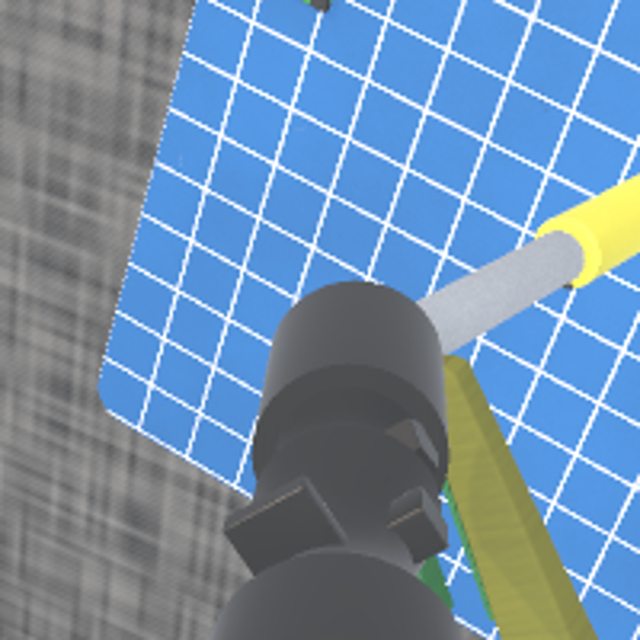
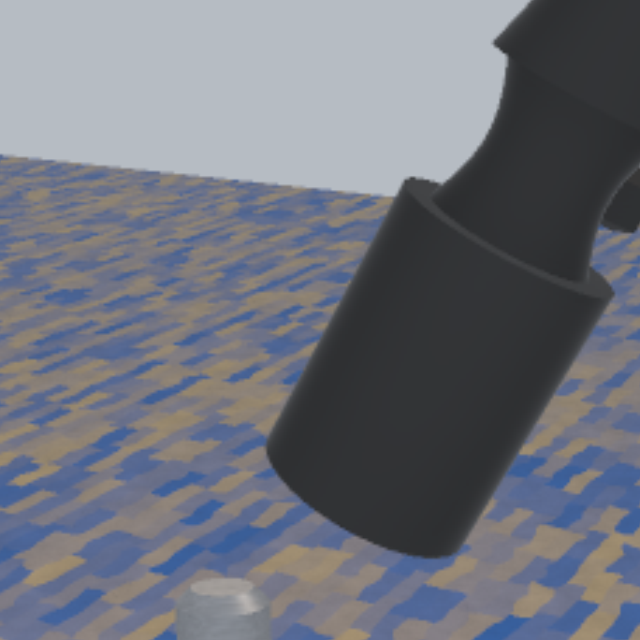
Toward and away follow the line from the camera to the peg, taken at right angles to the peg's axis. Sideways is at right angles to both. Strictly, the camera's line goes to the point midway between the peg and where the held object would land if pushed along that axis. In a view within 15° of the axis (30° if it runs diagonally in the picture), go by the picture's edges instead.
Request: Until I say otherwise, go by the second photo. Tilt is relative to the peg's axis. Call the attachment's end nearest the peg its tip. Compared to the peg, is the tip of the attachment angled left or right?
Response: Left.

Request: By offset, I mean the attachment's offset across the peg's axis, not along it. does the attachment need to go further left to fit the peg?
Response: yes

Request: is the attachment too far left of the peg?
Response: no

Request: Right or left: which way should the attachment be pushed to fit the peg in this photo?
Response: It should be pushed to the left.

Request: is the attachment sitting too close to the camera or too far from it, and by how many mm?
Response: too far from the camera, 4.2 mm

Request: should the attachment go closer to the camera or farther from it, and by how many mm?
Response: closer to the camera, 4.2 mm

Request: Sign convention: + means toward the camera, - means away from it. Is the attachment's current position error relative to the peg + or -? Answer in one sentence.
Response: The error is -.

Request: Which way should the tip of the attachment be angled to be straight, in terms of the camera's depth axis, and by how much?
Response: Toward the camera, 12°
